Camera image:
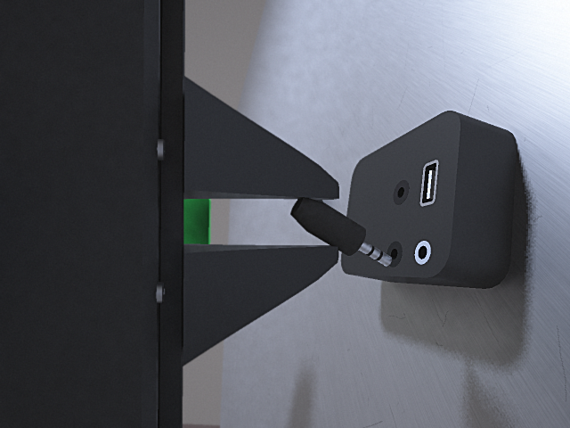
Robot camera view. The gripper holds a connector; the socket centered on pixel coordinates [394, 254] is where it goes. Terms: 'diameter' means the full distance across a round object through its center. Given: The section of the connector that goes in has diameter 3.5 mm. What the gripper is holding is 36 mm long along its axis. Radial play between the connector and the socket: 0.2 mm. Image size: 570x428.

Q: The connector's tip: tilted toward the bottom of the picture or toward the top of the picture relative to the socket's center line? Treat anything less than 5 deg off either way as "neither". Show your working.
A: Tip at (389,262)
30 mm back along its center line: (313,216)
If it were straight, that would be at (303,245)
The difference has a component of 30.4 px toward the top of the picture
At about 3.31 px/mm, that's 30.4 / 3.31 = 9.2 mm
Its back end leans asin(9.2 / 30) = 18° that way, so its tip points toward the bottom of the picture
Answer: Down
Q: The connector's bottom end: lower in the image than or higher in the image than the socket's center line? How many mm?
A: 3.0 mm lower
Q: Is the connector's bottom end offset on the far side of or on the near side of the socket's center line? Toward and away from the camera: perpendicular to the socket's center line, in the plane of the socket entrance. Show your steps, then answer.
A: Tip at (389,262), socket at (394,254)
Gap along the axis ≈ 6.4 mm
Pushed straight in, it lands at (406,265)
Its miss has a component of 13.9 px to the near side
Scale that way ≈ 1.75 px/mm
Offset = 13.9 / 1.75 = 7.9 mm
Answer: Near side
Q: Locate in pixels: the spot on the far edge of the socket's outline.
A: (391,253)
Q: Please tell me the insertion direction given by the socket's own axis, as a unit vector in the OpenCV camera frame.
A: [0.94, 0.20, 0.28]
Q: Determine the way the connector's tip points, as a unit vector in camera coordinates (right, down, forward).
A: [0.83, 0.49, 0.25]
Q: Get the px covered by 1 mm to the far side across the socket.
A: 1.6
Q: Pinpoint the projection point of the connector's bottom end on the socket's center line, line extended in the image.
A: (378,250)
